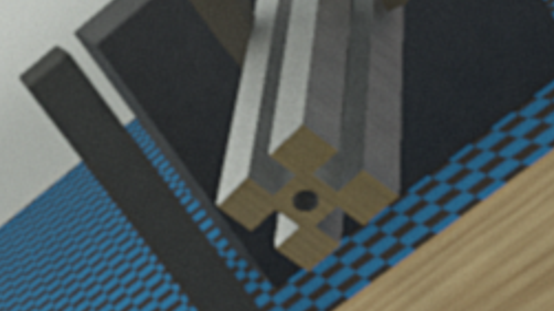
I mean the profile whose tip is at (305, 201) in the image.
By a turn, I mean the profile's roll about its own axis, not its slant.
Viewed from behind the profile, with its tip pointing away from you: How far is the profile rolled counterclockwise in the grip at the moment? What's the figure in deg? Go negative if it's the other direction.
-22.2
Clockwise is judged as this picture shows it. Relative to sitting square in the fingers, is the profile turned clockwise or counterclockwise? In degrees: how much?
22.2° counterclockwise
